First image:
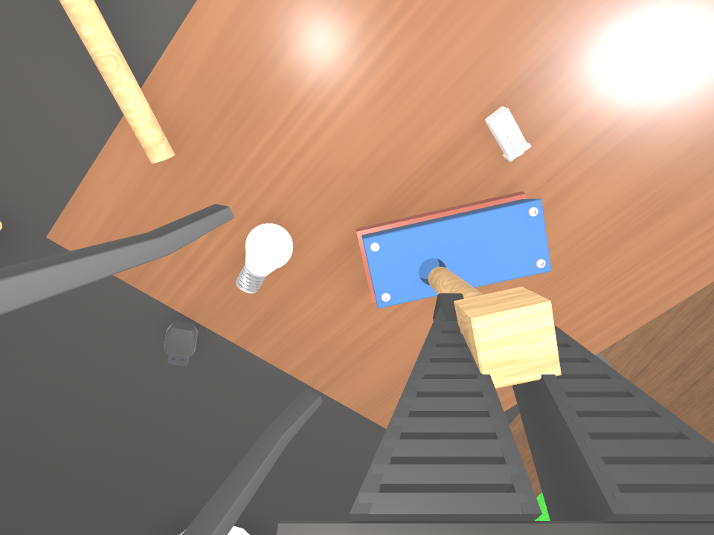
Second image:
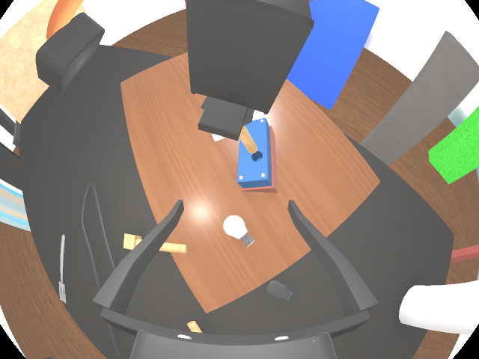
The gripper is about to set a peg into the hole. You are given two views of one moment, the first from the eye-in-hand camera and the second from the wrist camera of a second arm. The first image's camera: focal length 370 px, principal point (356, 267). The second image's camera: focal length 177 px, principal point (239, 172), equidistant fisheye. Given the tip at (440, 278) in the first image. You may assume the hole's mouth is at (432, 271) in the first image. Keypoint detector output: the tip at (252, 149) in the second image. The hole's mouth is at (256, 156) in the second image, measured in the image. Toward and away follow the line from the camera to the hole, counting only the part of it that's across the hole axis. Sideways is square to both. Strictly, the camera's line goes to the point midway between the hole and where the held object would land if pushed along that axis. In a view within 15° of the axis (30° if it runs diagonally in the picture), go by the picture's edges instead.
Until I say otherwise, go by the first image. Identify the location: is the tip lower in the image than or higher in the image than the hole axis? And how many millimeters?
0 mm
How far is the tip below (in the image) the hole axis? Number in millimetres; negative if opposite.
0
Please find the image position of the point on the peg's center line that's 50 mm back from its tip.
(472, 307)
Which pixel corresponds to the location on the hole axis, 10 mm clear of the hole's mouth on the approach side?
(436, 275)
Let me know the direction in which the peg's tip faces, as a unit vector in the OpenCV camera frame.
[0.00, -0.17, 0.99]
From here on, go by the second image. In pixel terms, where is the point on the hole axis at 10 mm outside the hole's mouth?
(254, 152)
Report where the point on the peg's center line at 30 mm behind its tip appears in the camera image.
(243, 134)
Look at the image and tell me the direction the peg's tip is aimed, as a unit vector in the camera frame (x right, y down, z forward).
[0.37, 0.40, 0.84]
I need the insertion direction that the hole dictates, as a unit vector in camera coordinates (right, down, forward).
[0.37, 0.40, 0.84]
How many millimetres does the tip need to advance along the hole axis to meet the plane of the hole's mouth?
17 mm
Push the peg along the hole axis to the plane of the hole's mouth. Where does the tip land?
(257, 156)
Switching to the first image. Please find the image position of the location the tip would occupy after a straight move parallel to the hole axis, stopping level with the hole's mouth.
(432, 272)
